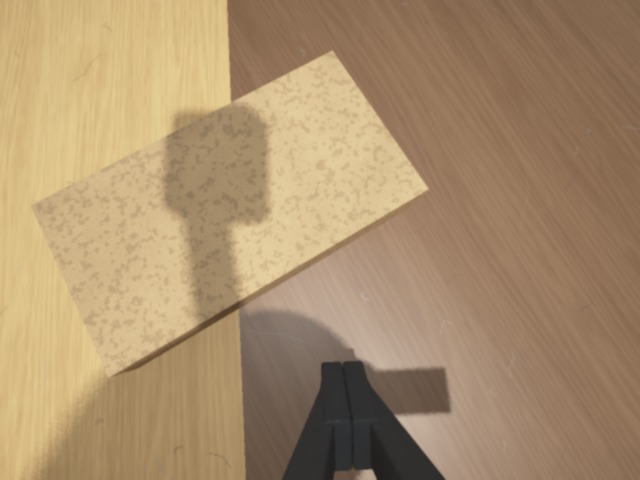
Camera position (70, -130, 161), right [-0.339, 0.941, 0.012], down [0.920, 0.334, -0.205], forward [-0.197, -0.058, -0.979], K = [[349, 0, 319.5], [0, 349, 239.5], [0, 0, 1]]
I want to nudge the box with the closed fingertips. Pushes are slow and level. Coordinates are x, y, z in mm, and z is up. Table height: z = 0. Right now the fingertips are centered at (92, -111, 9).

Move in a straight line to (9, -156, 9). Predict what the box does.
It slides, and turns counterclockwise by about 35° (seen from above).
